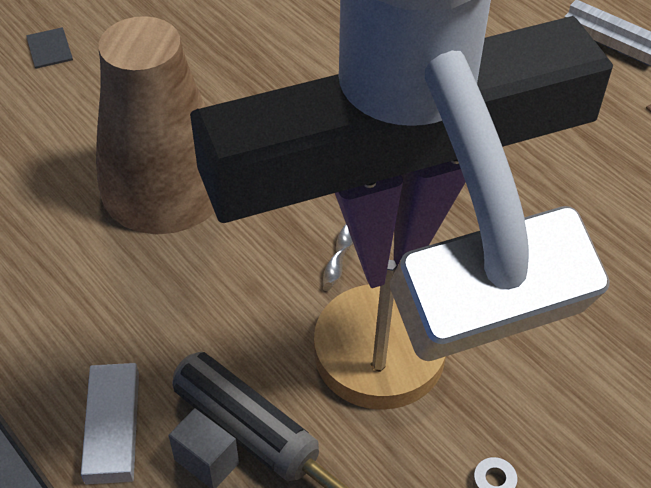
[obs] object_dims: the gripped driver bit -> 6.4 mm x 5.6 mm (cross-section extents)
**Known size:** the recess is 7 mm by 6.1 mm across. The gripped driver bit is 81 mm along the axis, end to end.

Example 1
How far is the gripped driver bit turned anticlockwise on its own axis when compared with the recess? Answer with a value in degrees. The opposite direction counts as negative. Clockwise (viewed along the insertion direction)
2

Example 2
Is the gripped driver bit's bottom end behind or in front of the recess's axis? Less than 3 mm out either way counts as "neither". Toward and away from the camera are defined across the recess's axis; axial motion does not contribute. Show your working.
Tip at (378, 365), recess at (378, 365)
Gap along the axis ≈ 2.0 mm
Pushed straight in, it lands at (378, 367)
Its miss has a component of 1.8 px toward the viewer
Scale that way ≈ 1.76 px/mm
Offset = 1.8 / 1.76 = 1.0 mm
Answer: neither

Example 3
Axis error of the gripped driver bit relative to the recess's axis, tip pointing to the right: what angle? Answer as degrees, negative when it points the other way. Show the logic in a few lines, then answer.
Tip at (378, 365)
50 mm back along its center line: (385, 306)
If it were straight, that would be at (383, 305)
The difference has a component of 1.5 px to the right
At about 2.25 px/mm, that's 1.5 / 2.25 = 0.7 mm
Its tail end leans asin(0.7 / 50) = 1° that way, so its tip points to the left
Answer: -1
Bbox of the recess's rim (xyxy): [371, 359, 384, 371]
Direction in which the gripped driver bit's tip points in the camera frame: [-0.02, 0.62, 0.79]
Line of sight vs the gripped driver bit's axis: 32 degrees
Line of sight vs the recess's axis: 32 degrees
